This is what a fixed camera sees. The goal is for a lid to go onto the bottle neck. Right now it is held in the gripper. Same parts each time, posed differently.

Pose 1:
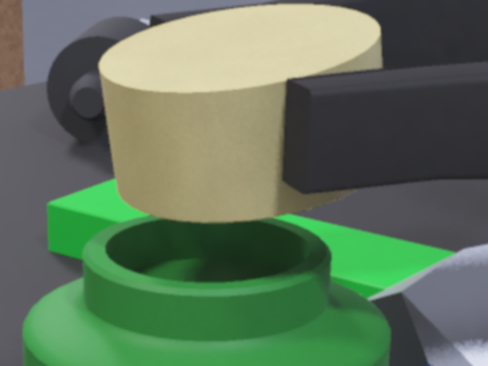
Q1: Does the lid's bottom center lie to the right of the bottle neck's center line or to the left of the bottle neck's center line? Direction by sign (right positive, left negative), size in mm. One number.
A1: +9
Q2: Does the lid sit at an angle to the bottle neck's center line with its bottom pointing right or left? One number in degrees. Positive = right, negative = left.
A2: +7.2
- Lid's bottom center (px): [250, 170]
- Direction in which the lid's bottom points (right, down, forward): [0.15, 0.85, 0.50]

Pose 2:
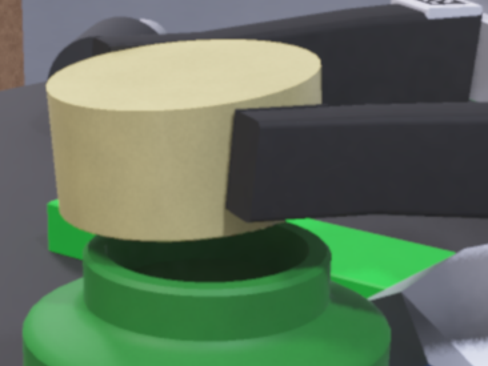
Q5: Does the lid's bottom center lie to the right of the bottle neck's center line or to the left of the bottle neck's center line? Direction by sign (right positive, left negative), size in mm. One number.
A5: -4
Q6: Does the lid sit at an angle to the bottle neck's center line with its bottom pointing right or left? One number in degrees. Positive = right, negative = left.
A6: +4.5
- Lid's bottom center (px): [190, 196]
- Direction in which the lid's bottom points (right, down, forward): [0.10, 0.88, 0.46]

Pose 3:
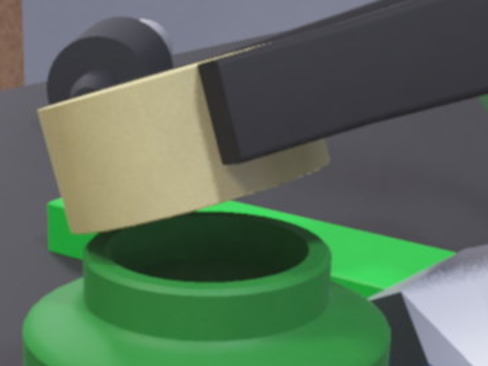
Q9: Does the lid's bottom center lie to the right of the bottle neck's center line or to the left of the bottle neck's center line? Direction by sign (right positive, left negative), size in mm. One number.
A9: -2
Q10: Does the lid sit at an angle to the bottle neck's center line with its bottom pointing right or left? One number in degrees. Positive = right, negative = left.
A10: +15.6
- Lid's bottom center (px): [199, 196]
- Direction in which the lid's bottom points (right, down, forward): [0.27, 0.94, 0.23]

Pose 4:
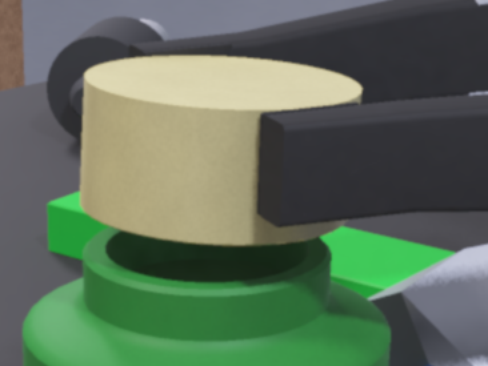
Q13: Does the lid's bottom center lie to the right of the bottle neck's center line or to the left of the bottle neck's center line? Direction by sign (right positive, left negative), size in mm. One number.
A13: +1
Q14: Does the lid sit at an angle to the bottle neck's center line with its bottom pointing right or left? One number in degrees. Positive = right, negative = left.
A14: -2.8
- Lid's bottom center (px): [212, 207]
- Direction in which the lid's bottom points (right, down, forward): [-0.03, 0.91, 0.42]

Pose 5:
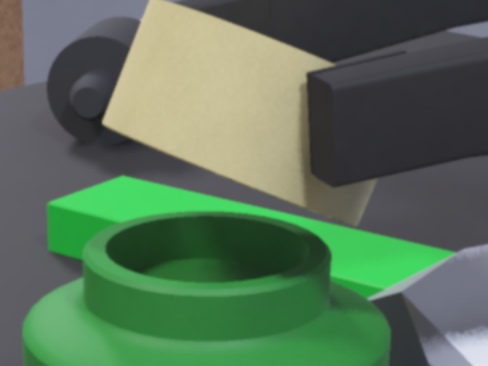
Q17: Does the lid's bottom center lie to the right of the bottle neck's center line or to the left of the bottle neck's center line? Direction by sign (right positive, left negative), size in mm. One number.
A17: +4
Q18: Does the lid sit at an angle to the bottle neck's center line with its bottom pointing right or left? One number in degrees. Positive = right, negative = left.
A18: -21.1
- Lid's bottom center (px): [229, 174]
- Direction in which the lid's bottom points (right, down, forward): [-0.36, 0.90, 0.24]
